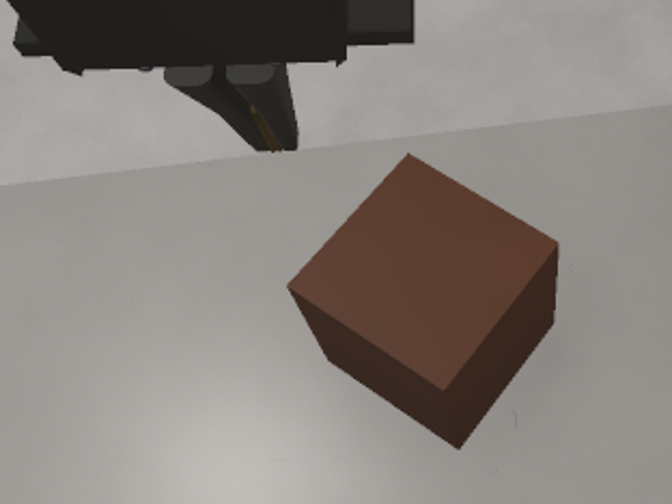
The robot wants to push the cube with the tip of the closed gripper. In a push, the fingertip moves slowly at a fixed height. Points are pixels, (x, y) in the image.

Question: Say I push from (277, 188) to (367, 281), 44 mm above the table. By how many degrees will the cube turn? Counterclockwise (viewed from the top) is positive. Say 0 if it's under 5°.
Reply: 16
